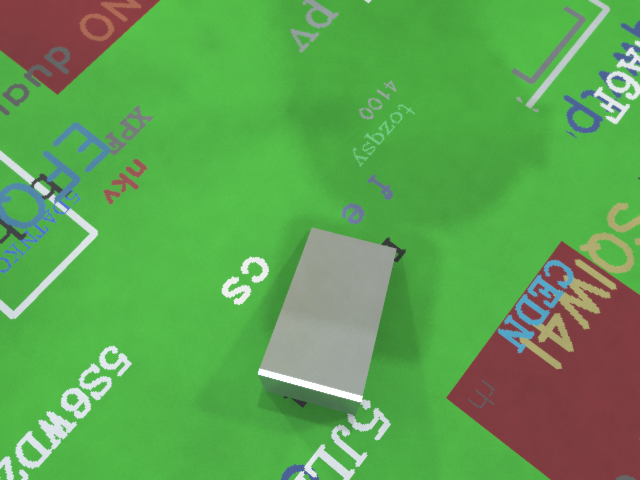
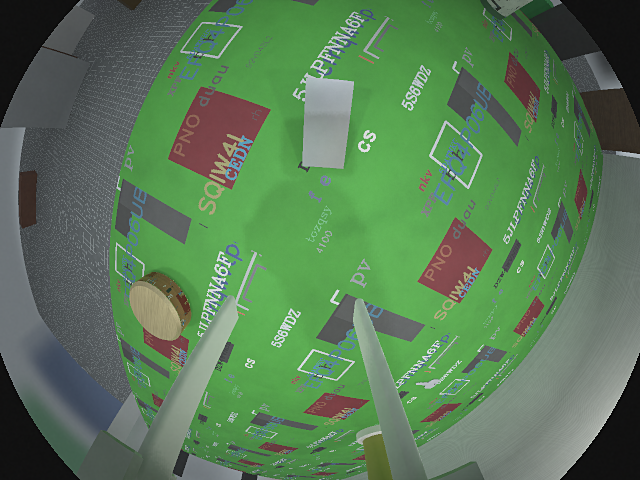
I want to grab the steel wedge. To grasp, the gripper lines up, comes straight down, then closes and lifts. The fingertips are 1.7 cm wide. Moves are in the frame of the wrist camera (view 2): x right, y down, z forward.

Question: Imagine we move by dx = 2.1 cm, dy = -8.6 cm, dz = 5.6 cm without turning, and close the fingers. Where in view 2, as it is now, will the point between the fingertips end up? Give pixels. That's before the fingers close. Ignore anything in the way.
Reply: (328, 181)

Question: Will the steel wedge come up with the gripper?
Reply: No
